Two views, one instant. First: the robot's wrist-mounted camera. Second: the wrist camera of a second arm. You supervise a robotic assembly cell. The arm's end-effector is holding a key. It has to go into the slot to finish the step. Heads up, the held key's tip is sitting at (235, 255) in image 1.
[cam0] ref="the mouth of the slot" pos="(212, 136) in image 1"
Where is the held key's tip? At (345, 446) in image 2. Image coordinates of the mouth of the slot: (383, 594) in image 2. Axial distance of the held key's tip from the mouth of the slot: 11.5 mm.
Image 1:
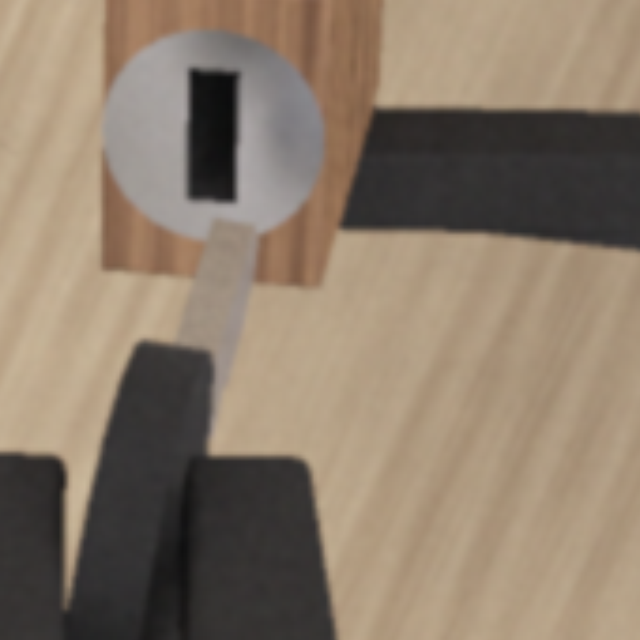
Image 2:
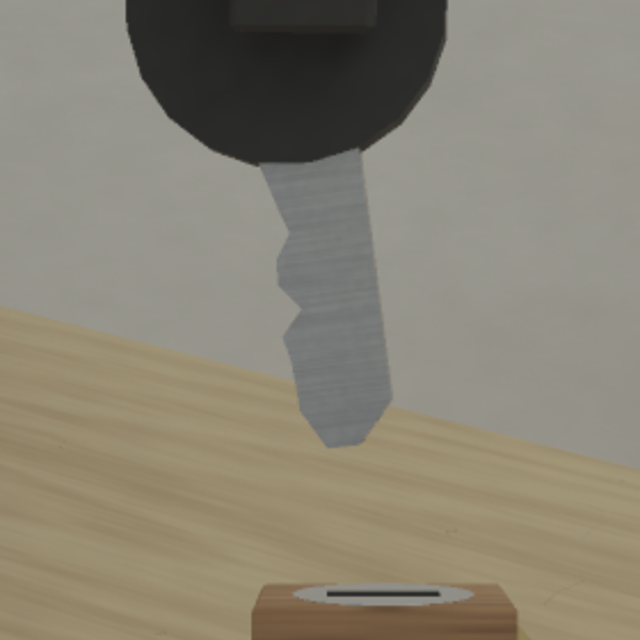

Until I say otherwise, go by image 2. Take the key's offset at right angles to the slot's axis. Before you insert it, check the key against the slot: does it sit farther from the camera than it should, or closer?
Closer

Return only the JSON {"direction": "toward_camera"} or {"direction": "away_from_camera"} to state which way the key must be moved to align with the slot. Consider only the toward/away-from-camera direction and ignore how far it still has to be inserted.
{"direction": "away_from_camera"}

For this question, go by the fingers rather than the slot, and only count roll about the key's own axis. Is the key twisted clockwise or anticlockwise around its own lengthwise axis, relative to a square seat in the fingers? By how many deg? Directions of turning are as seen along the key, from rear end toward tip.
4 deg clockwise

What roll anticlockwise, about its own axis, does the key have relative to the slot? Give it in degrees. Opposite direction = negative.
-5

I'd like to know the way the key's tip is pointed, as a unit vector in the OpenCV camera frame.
[0.13, 0.99, 0.07]

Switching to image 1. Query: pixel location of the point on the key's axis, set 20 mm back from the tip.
(178, 445)

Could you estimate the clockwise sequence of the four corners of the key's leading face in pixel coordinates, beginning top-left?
(217, 233), (258, 240), (253, 275), (213, 268)

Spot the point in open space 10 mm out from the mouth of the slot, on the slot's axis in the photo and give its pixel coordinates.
(187, 194)

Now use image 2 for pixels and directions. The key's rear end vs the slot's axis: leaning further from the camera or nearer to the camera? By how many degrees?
0 deg

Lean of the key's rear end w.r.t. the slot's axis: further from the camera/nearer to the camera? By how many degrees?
0 deg

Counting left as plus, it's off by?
3 mm

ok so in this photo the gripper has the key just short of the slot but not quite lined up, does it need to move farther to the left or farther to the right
farther to the right

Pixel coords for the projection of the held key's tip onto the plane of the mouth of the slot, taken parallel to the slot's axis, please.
(345, 599)

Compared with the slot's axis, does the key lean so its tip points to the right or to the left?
right

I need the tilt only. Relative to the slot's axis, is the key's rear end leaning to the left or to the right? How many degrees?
7 deg left

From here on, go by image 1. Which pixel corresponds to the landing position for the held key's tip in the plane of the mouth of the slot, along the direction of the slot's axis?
(261, 184)

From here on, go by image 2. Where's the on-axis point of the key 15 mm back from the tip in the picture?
(318, 244)
